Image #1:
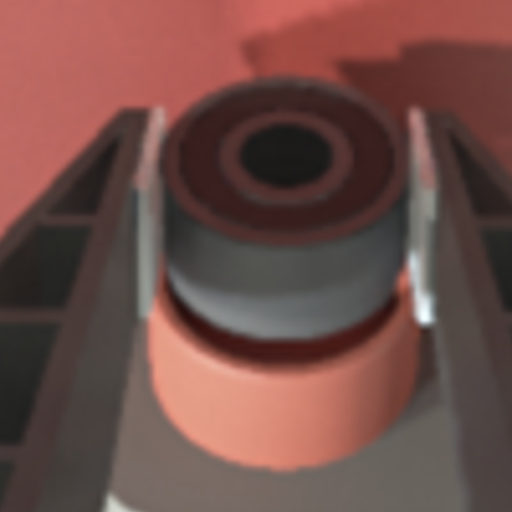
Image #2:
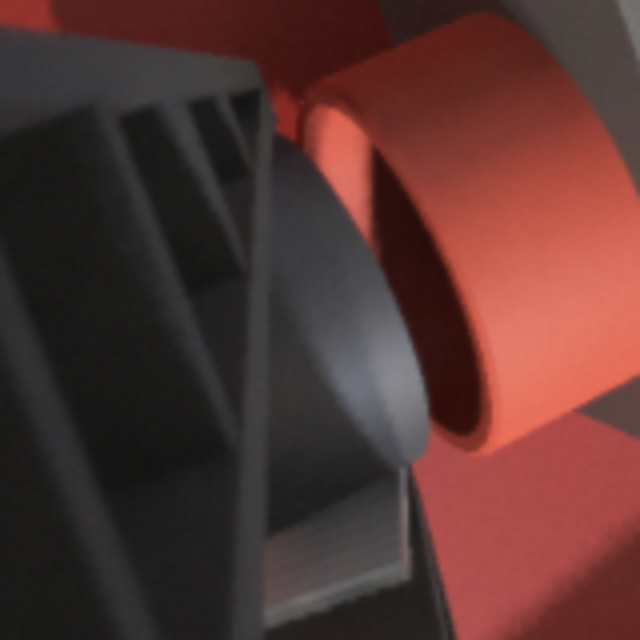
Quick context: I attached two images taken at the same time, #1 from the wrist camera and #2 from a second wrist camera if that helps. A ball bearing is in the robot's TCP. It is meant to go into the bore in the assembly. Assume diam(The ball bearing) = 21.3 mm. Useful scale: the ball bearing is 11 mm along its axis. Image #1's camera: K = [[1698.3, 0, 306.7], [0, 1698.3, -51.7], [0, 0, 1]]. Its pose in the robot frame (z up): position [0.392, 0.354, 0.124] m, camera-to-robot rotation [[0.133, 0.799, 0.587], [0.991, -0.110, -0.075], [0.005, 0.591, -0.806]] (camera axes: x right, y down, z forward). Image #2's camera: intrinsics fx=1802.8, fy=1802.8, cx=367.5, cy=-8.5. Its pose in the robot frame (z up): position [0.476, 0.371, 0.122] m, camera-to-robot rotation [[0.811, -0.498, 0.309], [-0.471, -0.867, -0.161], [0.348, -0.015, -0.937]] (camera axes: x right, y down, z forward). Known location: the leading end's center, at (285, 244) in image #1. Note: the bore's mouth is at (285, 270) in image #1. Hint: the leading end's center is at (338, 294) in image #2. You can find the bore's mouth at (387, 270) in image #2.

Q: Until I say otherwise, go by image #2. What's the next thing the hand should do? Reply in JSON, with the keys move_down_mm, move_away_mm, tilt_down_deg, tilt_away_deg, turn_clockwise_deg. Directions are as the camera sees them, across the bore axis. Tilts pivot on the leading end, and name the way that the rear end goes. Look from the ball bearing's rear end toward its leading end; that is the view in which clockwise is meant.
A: {"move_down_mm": 0.0, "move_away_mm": 0.1, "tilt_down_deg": 0, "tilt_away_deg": 0, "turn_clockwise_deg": 0}
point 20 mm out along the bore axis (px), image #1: (286, 100)
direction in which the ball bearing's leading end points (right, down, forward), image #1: [-0.01, 0.81, 0.59]
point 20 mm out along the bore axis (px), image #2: (82, 417)
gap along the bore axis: 3 mm
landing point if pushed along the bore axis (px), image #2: (388, 270)
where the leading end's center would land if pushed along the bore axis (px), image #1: (285, 271)
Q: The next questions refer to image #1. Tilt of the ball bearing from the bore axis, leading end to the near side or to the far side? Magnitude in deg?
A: 0°
